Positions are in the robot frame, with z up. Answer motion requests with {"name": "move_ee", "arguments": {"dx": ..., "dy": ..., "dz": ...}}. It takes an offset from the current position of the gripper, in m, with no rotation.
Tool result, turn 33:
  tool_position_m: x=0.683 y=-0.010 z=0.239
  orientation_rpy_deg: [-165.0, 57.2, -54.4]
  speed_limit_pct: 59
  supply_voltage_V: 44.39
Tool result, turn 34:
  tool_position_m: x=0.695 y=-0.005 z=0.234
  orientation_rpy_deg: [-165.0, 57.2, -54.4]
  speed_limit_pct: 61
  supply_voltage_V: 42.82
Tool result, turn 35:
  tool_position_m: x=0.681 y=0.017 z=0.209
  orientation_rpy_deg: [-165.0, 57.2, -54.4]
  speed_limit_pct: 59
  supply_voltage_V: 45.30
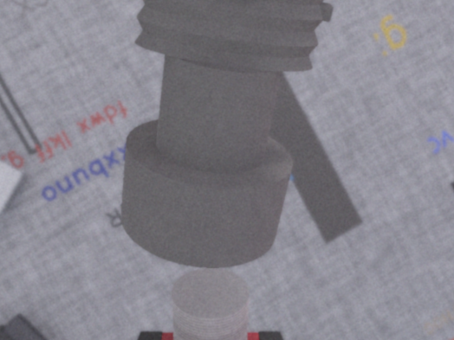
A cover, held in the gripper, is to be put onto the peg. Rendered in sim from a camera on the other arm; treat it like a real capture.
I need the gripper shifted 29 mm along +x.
{"name": "move_ee", "arguments": {"dx": 0.029, "dy": 0.000, "dz": 0.000}}
